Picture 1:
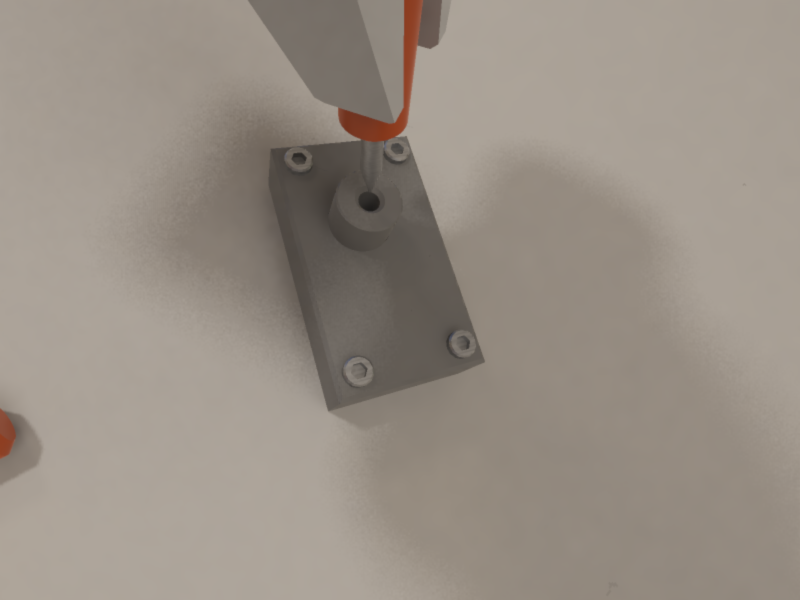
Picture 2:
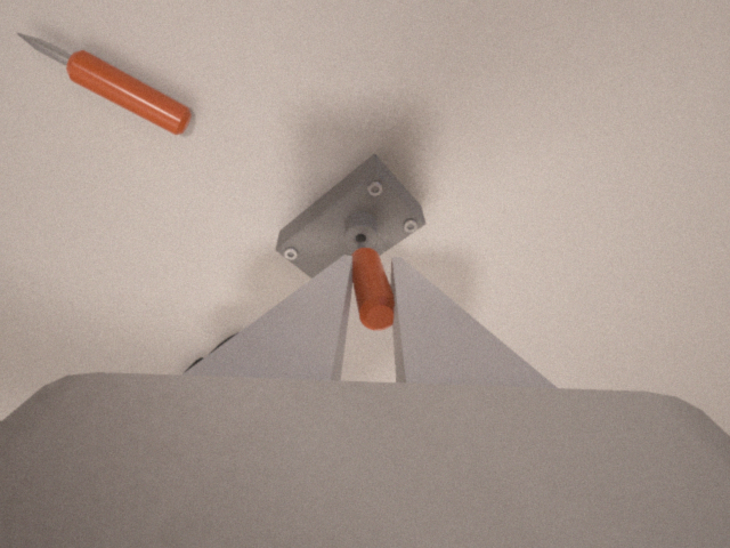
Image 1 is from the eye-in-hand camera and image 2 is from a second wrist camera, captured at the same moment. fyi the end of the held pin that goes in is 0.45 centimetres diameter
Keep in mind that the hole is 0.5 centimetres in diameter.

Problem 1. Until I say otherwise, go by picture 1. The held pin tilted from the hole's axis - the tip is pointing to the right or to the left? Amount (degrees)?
14 degrees right
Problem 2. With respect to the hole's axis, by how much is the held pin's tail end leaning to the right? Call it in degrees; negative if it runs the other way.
-14
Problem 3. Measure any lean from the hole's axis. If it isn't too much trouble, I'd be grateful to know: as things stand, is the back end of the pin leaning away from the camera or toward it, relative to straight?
Away
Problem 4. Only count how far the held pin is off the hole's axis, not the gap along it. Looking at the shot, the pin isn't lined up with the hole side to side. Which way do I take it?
Right
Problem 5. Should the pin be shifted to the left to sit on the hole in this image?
No
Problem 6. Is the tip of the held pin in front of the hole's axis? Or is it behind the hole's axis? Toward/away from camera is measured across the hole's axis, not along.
In front
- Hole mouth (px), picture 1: (370, 199)
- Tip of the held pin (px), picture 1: (370, 191)
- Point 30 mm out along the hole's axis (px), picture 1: (411, 108)
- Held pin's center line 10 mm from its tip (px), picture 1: (371, 156)
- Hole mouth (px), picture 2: (360, 239)
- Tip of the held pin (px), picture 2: (359, 243)
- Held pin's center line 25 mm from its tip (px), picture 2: (366, 267)
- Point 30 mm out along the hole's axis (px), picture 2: (363, 284)
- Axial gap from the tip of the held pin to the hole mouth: 4 mm
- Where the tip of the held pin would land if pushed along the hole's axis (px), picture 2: (359, 238)
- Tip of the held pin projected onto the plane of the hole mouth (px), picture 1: (366, 200)
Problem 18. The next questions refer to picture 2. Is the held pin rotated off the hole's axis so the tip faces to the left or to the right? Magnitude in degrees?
5 degrees left
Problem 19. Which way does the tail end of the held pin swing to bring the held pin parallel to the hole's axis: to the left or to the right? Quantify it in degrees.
5 degrees left
